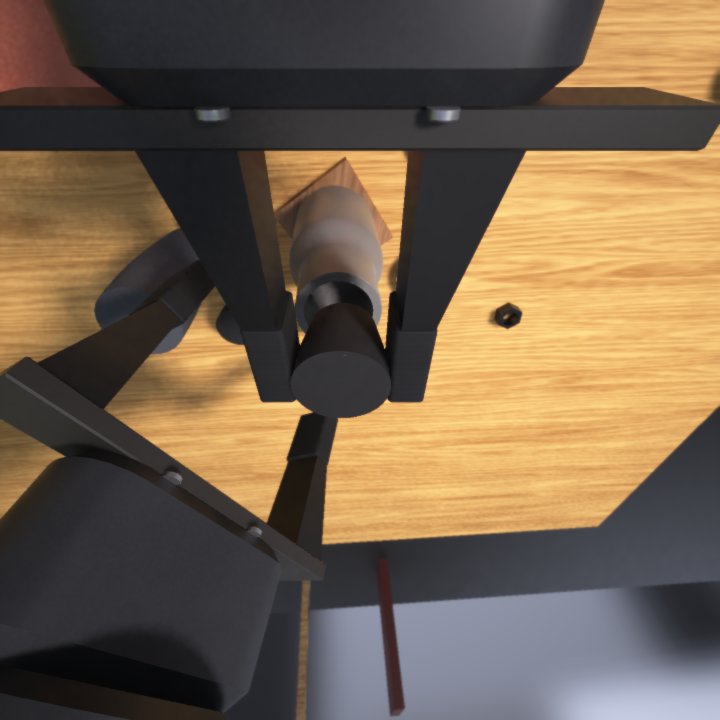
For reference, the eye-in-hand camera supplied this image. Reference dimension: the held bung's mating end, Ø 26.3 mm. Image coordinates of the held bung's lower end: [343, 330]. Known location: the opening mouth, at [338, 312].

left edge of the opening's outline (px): [303, 314]
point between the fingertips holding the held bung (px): [342, 380]
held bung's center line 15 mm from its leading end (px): [342, 361]
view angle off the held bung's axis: 39°
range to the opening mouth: 13.6 cm
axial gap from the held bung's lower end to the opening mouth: 19.9 mm
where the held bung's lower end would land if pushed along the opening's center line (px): [341, 298]
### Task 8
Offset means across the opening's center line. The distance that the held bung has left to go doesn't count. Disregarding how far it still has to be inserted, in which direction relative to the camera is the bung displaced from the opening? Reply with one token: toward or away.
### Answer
toward
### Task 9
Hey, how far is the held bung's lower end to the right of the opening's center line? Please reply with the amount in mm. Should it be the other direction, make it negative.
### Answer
1.3
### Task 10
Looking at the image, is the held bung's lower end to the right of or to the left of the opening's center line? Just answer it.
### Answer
right
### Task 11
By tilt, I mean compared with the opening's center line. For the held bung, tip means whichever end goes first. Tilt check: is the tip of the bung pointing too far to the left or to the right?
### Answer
right
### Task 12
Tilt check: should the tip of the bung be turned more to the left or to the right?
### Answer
left
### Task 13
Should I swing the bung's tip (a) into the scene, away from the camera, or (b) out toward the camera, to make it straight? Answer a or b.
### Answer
a
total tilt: 5°
